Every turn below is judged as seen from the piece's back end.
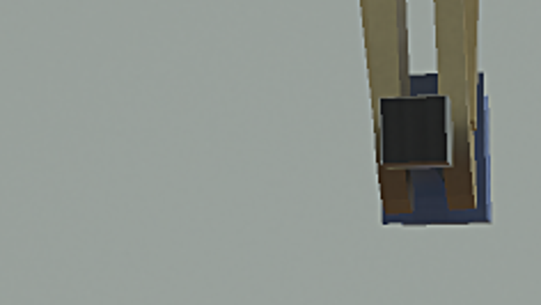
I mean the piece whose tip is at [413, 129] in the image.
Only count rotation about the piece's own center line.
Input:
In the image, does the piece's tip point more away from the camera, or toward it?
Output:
toward
